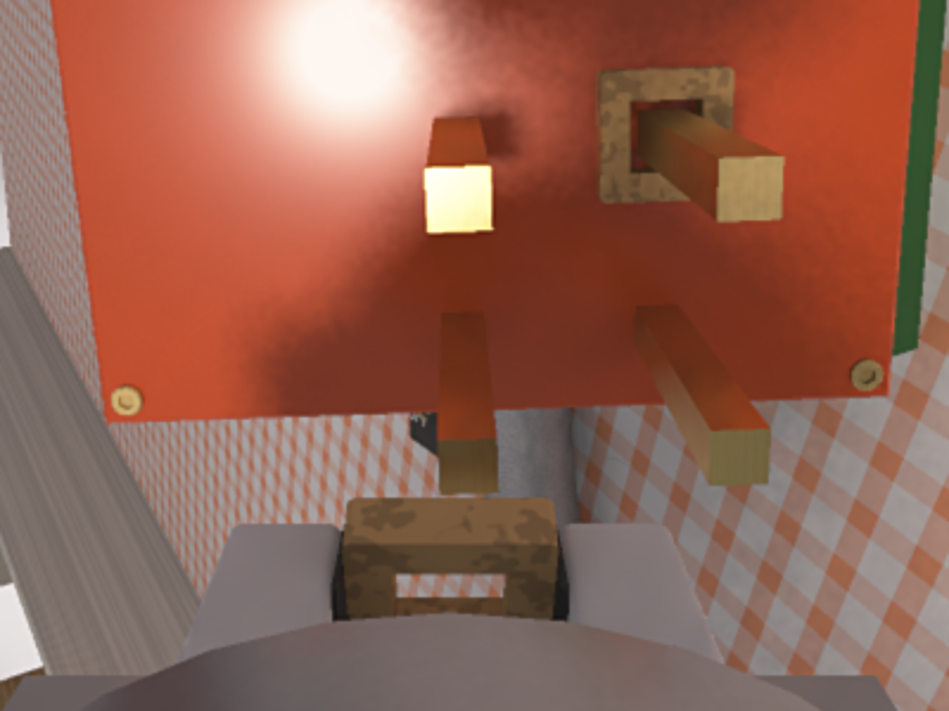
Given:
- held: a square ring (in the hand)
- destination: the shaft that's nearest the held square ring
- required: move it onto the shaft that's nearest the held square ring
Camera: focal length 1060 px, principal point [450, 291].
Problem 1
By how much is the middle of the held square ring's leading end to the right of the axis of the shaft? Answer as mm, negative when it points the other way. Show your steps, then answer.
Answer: Leading end at [450, 562], shaft at [468, 467]
Gap along the axis ≈ 21.3 mm
Pushed straight on, it lands at [450, 483]
Its miss has a component of 18.3 px to the left
Scale that way ≈ 7.3 px/mm
Offset = 18.3 / 7.3 = 2.5 mm
Answer: -2.5

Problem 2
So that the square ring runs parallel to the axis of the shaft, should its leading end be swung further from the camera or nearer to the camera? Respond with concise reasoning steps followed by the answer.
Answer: If it were straight, the square ring would be seen about 30° from end-on
It's seen about 52° from end-on
Its rear end leans 52 - 30 = 22° further from the camera, so its leading end points nearer to the camera
Answer: Further

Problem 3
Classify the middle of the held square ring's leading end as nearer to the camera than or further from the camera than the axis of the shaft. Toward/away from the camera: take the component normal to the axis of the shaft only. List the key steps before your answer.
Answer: Leading end at [450, 562], shaft at [468, 467]
Gap along the axis ≈ 21.3 mm
Pushed straight on, it lands at [450, 483]
Its miss has a component of 16.4 px further from the camera
Scale that way ≈ 6.7 px/mm
Offset = 16.4 / 6.7 = 2.4 mm
Answer: Further

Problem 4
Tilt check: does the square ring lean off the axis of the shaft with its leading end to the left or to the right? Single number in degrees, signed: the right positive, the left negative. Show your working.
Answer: Leading end at [450, 562]
10 mm back along its center line: [450, 636]
If it were straight, that would be at [450, 609]
The difference has a component of 0.5 px to the left
At about 9.13 px/mm, that's 0.5 / 9.13 = 0.1 mm
Its rear end leans asin(0.1 / 10) = 1° that way, so its leading end points to the right
Answer: 1

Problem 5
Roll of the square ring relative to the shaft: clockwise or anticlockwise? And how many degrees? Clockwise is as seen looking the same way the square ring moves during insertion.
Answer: Clockwise, 2°

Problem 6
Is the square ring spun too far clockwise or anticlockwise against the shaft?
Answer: clockwise

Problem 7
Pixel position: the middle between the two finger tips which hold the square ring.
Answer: [450, 598]

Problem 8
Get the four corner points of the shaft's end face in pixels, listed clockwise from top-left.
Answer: [437, 440], [497, 438], [498, 493], [439, 495]

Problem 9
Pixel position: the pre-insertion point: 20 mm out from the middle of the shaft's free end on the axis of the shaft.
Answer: [471, 538]

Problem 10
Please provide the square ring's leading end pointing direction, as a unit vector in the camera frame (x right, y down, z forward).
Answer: [0.00, -0.60, 0.80]

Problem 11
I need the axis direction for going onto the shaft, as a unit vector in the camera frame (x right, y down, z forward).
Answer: [0.00, -0.26, 0.96]
